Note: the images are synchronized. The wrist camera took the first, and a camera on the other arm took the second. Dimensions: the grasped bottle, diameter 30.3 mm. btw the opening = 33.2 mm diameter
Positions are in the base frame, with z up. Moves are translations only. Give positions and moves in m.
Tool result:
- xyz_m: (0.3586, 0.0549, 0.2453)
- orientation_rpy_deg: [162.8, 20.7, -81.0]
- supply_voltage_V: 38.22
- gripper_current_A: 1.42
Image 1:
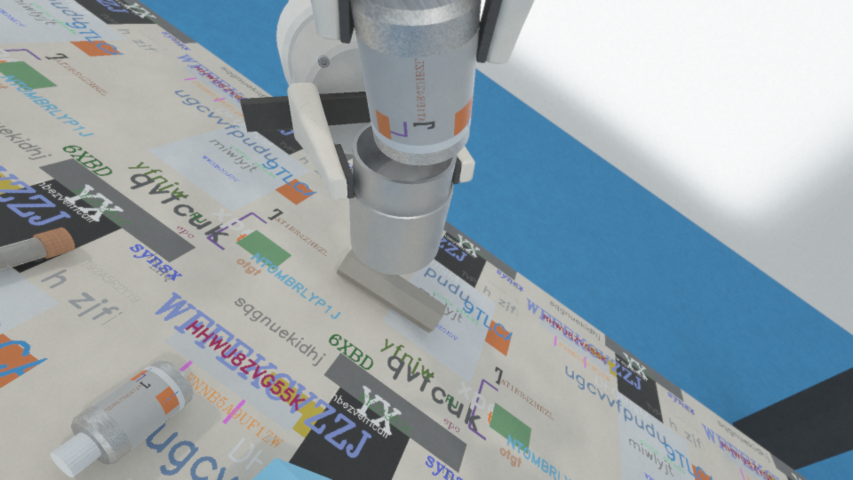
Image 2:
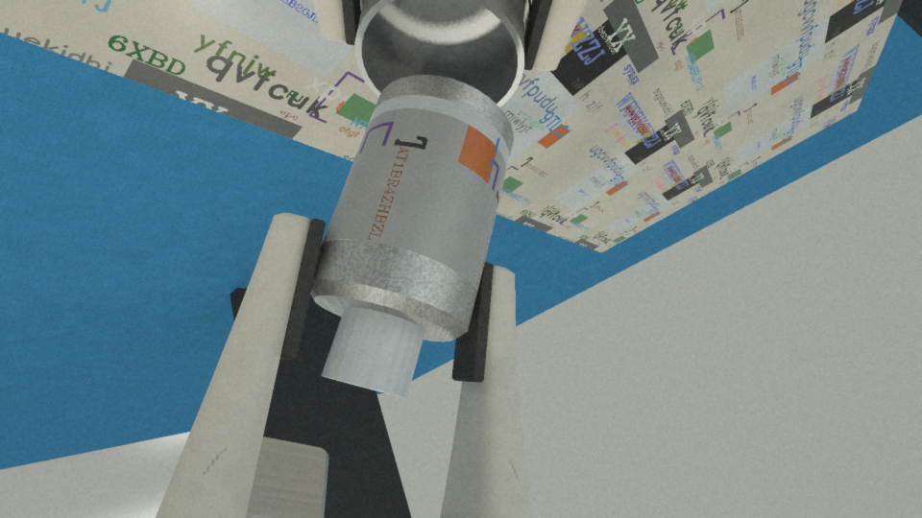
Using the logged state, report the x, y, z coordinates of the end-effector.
(0.3586, 0.0549, 0.2453)
